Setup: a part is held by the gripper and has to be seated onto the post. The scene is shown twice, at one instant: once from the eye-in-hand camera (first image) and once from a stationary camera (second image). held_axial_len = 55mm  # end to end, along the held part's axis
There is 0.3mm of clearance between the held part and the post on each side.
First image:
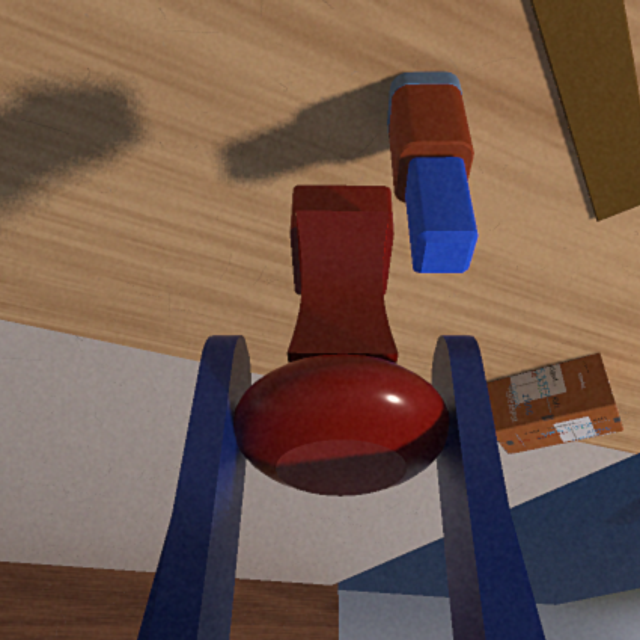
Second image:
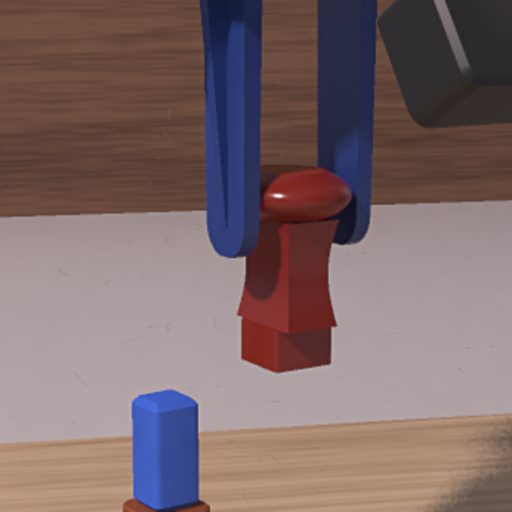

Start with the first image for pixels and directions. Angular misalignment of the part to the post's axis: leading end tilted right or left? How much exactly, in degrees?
right, 0.6 degrees
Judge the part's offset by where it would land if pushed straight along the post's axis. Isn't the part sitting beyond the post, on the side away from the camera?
No
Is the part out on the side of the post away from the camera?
No
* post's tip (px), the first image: [445, 258]
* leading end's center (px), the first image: [341, 222]
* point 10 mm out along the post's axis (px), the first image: [449, 289]
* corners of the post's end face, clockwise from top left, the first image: [426, 243], [471, 242], [462, 273], [420, 273]
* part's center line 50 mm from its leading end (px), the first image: [341, 443]
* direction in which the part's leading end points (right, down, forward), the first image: [0.00, -0.85, 0.52]
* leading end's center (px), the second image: [285, 361]
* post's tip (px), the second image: [164, 396]
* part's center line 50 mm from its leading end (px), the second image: [287, 186]
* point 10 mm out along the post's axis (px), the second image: [164, 361]
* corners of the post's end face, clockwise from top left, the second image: [138, 395], [171, 389], [191, 397], [157, 403]
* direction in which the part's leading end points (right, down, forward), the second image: [-0.01, 1.00, 0.08]
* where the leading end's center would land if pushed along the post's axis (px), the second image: [286, 398]
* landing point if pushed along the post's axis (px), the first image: [340, 187]
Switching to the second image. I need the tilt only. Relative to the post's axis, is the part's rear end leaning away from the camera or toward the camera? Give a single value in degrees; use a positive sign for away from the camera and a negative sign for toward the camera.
-0.1
